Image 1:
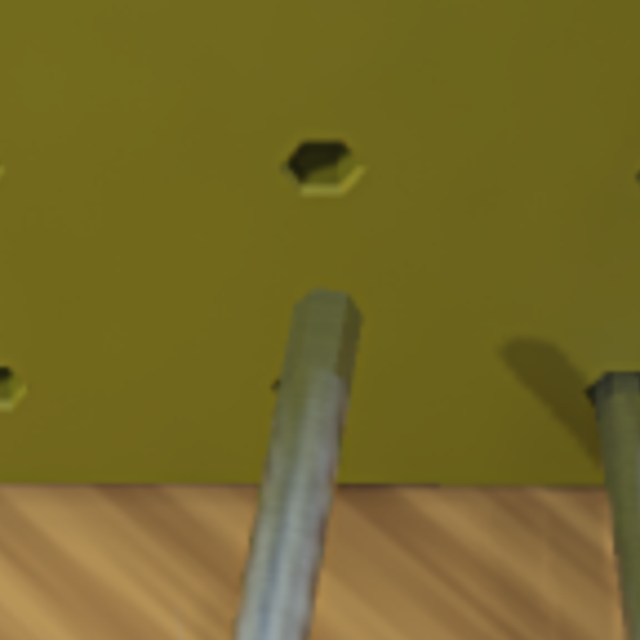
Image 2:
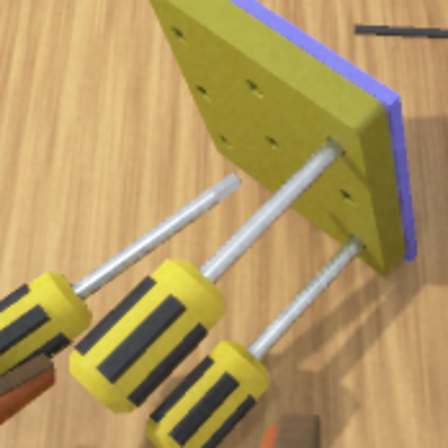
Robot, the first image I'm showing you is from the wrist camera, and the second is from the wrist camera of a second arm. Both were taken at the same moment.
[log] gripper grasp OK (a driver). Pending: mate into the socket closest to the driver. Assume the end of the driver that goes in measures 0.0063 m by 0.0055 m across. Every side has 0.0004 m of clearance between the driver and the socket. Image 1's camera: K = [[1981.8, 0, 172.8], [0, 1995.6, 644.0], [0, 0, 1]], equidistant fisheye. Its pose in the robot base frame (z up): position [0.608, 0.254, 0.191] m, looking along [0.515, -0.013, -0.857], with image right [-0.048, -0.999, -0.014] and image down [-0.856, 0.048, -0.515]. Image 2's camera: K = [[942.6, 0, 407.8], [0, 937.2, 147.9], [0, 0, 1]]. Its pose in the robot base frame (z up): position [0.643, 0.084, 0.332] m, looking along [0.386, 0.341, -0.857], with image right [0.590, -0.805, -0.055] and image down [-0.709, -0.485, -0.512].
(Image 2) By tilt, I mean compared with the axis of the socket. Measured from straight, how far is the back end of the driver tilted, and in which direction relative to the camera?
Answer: 4°, away from the camera
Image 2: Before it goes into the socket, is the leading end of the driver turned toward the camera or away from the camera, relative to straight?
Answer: toward
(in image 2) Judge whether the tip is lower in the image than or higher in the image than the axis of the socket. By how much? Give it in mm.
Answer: Lower, 0.1 mm
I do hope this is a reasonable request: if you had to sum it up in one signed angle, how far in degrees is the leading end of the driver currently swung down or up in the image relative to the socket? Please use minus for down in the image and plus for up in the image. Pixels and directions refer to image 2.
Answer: -9°
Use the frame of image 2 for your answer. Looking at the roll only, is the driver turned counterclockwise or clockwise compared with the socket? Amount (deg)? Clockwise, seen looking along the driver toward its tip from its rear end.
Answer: Clockwise, 2 degrees
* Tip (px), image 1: (329, 307)
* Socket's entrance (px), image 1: (322, 168)
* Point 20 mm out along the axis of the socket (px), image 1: (330, 326)
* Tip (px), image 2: (238, 178)
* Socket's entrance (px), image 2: (273, 143)
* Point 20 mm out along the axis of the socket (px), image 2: (232, 183)
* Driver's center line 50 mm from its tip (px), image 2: (113, 267)
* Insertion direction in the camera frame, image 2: [0.64, -0.68, 0.36]
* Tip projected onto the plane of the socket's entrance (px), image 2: (273, 144)
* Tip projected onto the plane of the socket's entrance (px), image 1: (322, 169)
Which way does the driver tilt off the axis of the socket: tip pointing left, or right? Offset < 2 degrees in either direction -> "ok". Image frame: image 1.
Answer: Right
